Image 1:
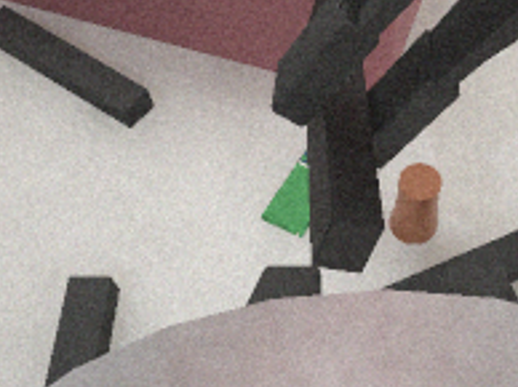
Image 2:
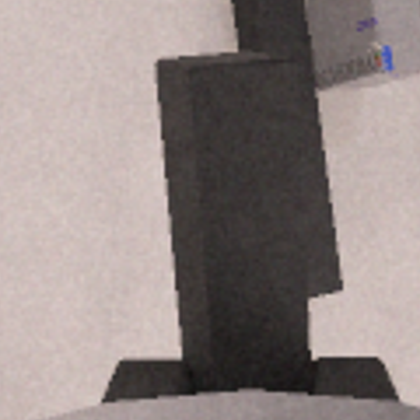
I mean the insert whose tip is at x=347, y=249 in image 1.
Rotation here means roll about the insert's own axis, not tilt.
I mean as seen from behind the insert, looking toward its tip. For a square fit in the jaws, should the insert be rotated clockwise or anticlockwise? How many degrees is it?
Anticlockwise, 18.4°
